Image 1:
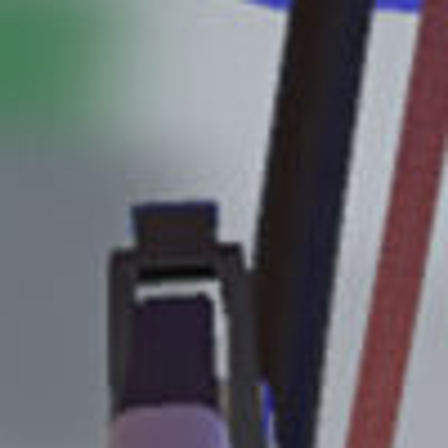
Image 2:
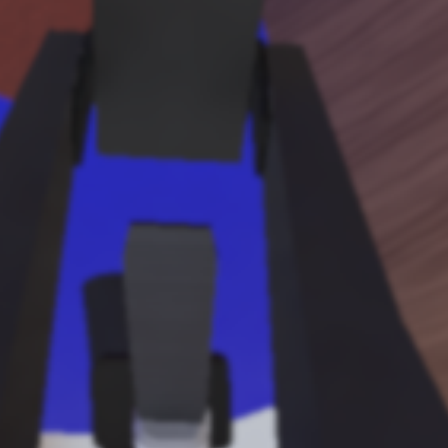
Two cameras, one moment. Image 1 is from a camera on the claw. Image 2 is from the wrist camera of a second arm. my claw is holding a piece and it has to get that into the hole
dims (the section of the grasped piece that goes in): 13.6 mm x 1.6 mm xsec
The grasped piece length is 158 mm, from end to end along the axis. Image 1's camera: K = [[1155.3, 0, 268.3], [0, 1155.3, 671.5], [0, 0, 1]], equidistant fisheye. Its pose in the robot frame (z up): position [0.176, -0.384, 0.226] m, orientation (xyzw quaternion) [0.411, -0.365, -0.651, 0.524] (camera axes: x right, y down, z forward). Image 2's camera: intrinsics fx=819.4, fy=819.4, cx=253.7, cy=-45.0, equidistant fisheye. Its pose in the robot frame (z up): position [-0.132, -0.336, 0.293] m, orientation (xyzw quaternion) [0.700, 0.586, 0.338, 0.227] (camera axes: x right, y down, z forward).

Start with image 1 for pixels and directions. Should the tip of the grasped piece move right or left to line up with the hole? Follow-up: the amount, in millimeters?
1 mm right
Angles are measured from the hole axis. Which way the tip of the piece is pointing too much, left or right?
It points too much to the right.
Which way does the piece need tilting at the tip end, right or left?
Left
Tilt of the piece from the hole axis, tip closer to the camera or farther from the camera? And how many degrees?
1° farther
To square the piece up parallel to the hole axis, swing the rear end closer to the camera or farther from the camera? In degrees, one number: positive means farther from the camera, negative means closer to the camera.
1
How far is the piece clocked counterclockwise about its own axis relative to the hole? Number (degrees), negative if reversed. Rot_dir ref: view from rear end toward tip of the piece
1
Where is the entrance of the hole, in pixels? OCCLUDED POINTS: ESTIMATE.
(177, 271)
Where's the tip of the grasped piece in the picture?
(175, 295)
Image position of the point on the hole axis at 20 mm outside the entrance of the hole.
(179, 302)
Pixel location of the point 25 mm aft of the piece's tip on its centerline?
(173, 338)
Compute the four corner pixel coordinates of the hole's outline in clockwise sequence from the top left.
(138, 267), (215, 262), (216, 276), (139, 281)
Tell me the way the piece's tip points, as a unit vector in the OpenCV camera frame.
[-0.06, -0.57, 0.82]
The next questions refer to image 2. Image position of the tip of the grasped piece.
(170, 224)
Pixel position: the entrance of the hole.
(169, 146)
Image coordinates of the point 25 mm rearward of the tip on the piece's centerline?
(170, 314)
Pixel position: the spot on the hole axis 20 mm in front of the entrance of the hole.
(165, 242)
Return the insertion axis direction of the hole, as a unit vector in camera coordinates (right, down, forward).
[0.10, -0.83, -0.55]
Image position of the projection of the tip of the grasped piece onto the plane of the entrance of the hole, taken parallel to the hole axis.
(174, 145)
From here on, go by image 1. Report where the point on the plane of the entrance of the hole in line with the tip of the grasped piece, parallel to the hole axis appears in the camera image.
(174, 271)
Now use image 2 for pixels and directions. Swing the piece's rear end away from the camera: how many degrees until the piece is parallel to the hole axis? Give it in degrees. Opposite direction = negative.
-1
